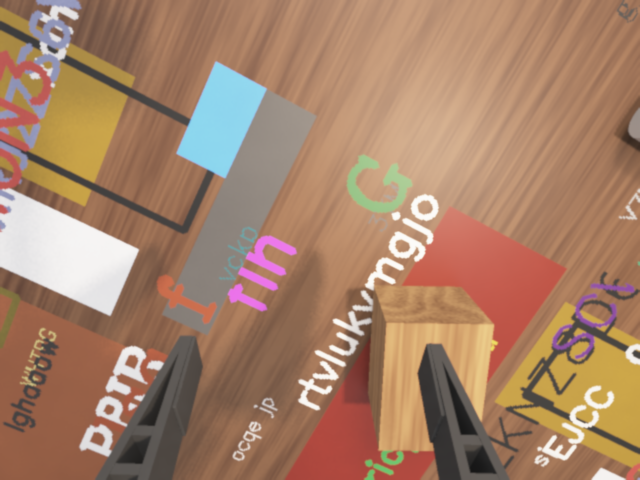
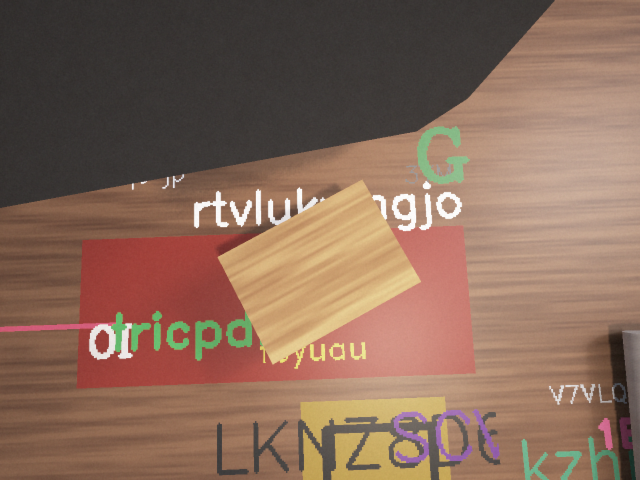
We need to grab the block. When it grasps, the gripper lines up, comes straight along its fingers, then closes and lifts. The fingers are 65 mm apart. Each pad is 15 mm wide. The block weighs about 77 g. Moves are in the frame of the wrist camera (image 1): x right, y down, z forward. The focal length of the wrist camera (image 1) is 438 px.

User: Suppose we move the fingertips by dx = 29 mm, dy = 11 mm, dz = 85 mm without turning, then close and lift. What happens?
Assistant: A finger hits the block on the way in.

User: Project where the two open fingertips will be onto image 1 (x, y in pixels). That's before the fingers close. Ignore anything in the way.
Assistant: (307, 330) and (440, 334)

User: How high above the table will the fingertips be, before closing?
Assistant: 19 mm
